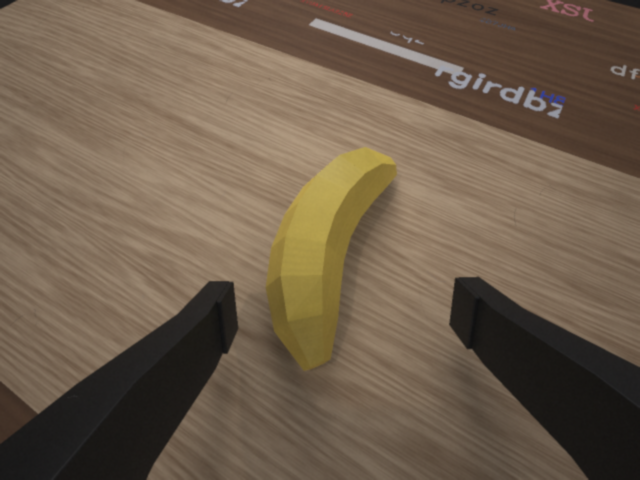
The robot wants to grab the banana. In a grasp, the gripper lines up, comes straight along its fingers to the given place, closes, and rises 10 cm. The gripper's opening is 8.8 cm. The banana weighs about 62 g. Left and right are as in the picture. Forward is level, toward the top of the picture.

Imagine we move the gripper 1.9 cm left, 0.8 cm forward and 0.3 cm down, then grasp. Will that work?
Yes.
